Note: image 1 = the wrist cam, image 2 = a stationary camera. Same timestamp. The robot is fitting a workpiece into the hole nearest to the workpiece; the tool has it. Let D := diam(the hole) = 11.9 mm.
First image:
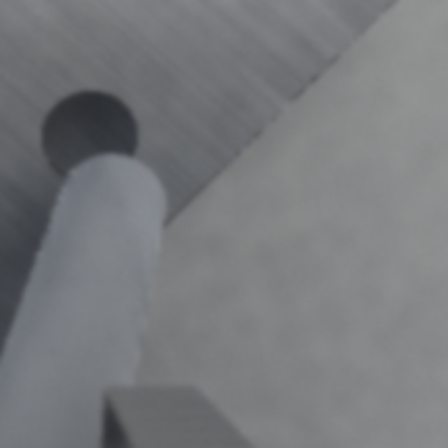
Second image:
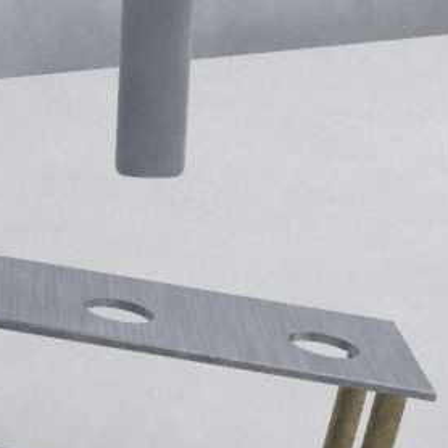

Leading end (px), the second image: [149, 173]
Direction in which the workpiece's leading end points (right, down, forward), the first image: [0.27, -0.34, 0.90]
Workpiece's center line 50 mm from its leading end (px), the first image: [57, 409]
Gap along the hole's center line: 24.2 mm
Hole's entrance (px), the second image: [119, 310]
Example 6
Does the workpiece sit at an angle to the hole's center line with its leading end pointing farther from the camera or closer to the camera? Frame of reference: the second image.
Closer
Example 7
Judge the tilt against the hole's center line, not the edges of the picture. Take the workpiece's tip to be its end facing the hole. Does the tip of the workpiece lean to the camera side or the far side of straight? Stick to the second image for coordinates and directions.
It leans to the camera side, by 5.2°.
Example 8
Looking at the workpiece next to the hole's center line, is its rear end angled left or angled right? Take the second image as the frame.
Left
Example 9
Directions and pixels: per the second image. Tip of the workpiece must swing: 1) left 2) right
1
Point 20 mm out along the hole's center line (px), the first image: [103, 185]
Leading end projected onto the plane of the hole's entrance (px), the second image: [120, 311]
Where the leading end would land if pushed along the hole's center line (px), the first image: [95, 140]
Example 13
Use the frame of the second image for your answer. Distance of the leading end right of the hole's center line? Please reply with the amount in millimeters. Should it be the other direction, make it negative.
0.2
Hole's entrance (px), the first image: [89, 137]
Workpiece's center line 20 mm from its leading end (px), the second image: [155, 49]
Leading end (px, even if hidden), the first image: [113, 200]
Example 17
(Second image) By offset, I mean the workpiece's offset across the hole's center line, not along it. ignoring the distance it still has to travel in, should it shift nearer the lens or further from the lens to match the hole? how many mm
further from the lens, 0.8 mm
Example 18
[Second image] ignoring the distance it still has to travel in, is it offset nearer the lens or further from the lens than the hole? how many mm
nearer the lens, 0.8 mm
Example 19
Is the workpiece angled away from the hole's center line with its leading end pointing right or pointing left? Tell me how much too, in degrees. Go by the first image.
Right, 10.4°
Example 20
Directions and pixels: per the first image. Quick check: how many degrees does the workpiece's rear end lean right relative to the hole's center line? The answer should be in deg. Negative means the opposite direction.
-10.4
